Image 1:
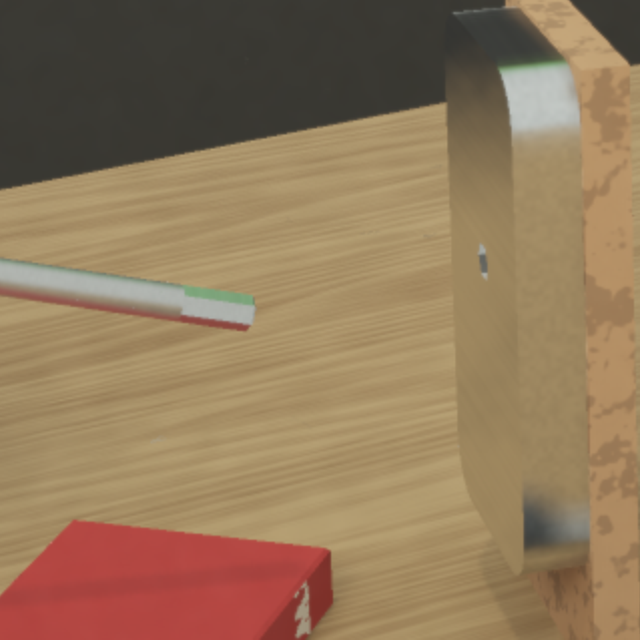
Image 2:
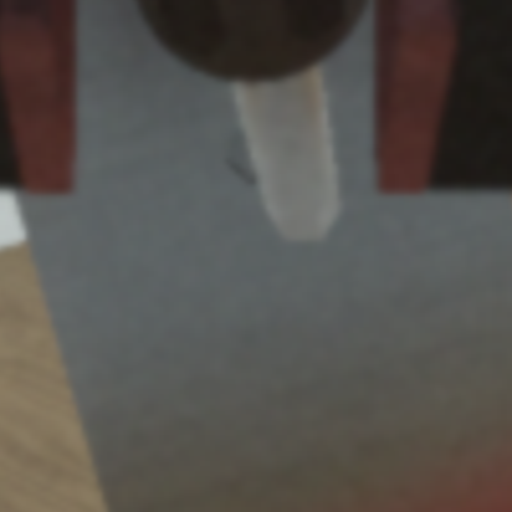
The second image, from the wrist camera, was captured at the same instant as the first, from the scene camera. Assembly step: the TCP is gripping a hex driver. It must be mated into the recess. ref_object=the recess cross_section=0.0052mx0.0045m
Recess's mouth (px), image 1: (483, 261)
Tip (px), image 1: (251, 313)
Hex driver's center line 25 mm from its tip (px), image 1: (68, 287)
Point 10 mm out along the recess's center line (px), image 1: (411, 269)
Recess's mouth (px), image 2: (257, 152)
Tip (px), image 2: (304, 210)
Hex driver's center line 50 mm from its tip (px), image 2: (265, 23)
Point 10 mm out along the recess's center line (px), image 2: (259, 160)
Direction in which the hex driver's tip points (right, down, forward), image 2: [0.07, 0.15, 0.99]
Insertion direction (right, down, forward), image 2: [0.00, -0.13, 0.99]
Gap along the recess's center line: 32.7 mm
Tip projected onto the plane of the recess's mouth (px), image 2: (293, 176)
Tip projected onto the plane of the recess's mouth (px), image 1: (487, 284)
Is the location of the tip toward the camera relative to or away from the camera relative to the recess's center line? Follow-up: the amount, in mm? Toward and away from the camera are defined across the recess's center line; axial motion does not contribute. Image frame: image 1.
Toward, 1.1 mm
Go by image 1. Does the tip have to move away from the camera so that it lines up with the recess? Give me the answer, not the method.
Yes
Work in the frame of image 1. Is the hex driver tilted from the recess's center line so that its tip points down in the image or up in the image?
Down
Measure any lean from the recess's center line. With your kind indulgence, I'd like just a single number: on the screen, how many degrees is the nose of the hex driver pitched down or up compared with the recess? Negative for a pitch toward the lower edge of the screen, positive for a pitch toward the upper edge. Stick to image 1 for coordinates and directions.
-15°
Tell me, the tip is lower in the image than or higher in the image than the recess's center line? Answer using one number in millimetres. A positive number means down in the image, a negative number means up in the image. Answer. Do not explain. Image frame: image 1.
3.3
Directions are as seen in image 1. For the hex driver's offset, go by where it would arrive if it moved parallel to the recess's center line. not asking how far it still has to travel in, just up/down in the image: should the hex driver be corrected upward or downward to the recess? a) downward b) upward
b
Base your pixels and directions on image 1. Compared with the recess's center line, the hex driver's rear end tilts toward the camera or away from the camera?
Toward
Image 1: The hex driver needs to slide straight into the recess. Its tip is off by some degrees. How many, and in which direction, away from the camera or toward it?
7 degrees, away from the camera.
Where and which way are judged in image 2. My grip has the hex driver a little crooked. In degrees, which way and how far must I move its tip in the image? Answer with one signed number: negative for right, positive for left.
4°
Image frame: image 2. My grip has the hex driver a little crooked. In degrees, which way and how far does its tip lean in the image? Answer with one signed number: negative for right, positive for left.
-4°
